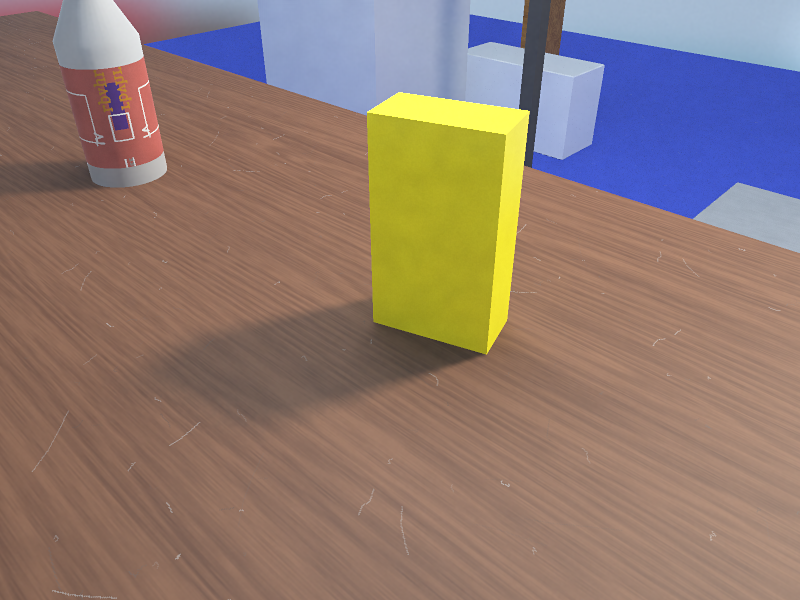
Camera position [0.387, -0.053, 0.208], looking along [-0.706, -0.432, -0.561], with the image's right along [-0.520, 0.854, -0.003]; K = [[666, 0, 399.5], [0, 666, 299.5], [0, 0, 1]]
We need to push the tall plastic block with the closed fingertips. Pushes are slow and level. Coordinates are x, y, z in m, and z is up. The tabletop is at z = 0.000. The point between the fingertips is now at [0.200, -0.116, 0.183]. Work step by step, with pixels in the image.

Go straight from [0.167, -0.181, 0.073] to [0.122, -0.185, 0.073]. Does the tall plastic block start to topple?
Center of mass: [443, 226]
Path: [412, 227] to [452, 187]
The push is 0.073 m up, and the edge of the base is 0.016 m past the center of mass.
Tipping takes table friction over about 0.2, and most tables have more.
Answer: Yes
